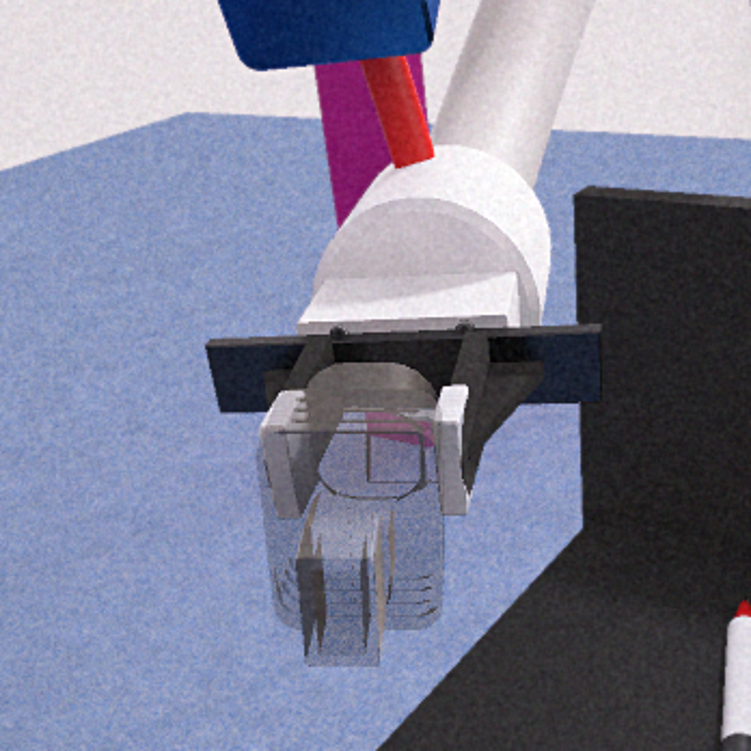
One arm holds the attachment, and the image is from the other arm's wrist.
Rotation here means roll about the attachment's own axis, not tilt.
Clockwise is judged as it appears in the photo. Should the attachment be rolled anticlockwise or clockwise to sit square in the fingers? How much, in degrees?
5° anticlockwise
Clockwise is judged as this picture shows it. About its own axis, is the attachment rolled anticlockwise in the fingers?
No
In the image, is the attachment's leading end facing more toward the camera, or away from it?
Toward
